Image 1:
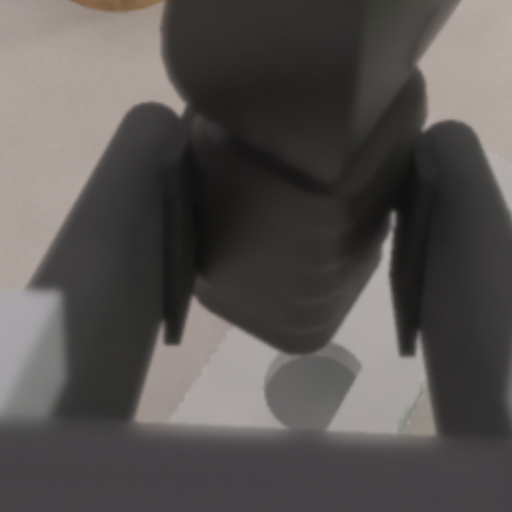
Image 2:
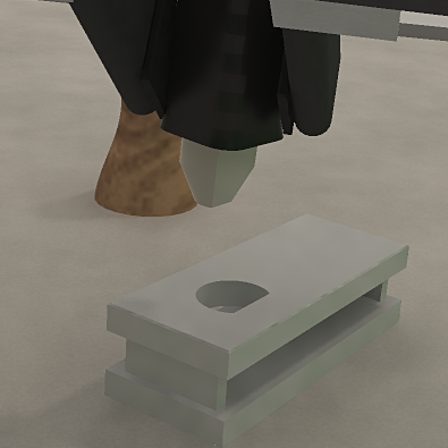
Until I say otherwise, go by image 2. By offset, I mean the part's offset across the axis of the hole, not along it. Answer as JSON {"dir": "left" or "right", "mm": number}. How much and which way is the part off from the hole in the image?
{"dir": "left", "mm": 5.6}

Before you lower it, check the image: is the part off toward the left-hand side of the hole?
Yes

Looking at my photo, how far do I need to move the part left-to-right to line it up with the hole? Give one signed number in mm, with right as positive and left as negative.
+5.6 mm

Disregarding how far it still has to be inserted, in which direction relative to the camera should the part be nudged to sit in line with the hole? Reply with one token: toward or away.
toward

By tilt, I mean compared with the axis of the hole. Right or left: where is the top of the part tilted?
right

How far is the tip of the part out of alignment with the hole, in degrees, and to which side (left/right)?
3.4 degrees, left

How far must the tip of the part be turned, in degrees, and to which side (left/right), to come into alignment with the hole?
3.4 degrees, right
